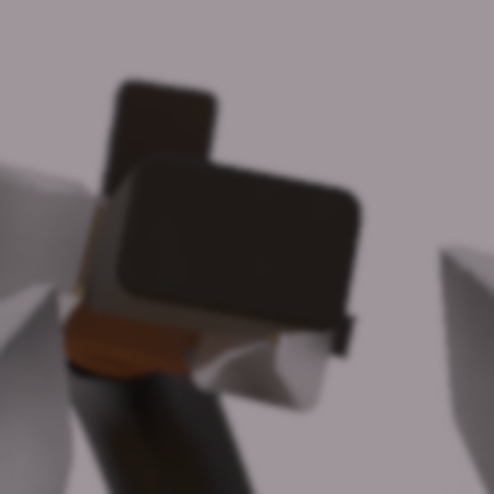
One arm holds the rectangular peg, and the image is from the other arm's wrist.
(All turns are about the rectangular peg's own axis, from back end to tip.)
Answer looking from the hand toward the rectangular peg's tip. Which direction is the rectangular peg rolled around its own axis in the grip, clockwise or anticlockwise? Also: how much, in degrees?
clockwise, 3°

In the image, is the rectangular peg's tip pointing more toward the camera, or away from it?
toward

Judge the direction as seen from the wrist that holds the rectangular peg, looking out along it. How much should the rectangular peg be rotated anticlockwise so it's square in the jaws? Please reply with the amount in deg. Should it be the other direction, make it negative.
3
